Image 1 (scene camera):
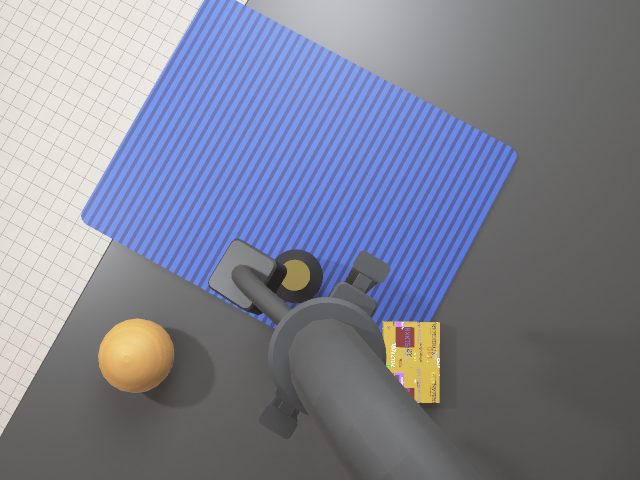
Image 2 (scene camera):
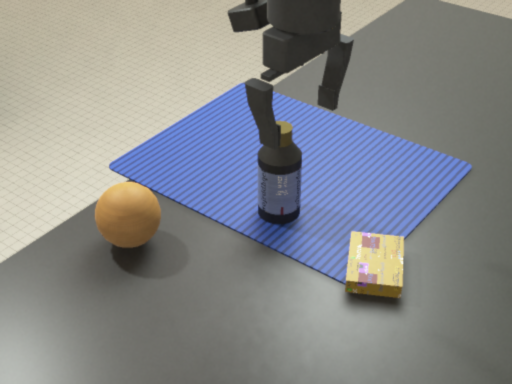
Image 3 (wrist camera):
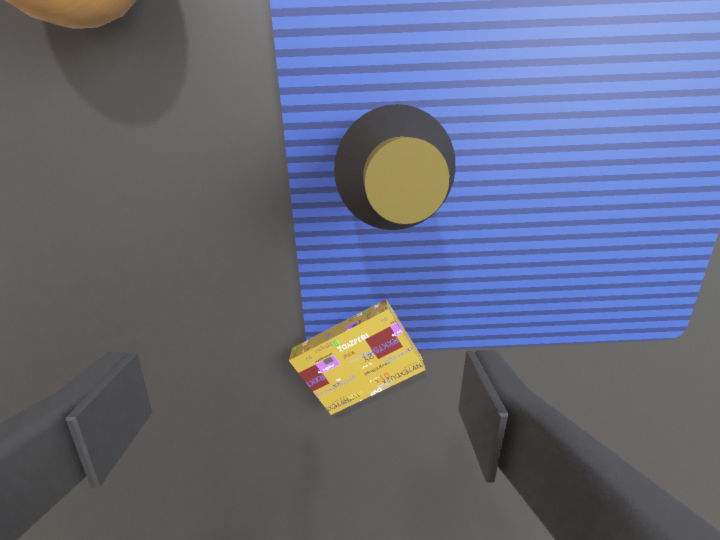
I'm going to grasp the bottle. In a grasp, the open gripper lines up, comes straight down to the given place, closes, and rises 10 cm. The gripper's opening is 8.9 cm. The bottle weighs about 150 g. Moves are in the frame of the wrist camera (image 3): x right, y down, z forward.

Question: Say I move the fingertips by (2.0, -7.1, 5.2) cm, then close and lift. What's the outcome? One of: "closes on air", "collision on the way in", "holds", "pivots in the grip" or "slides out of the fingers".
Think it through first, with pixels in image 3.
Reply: Open fingertips: (267, 176) and (475, 177)
Their height above the table: 8.3 cm
Way in: clear.
The fingers overlap it by 3.7 cm from their tips.
Width at the pads: 5.1 cm
Once gripped, the pads press on it about 20° from head-on.
Weight: about 150 g
Center of mass: (387, 164), 0.3 cm horizontally from the middle of where it's gripped
The pads can hold that.
Answer: holds

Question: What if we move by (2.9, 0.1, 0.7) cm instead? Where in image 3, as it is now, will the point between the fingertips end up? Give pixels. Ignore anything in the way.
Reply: (405, 379)

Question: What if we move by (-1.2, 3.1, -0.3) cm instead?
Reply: (259, 499)

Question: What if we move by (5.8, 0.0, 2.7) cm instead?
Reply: (479, 358)
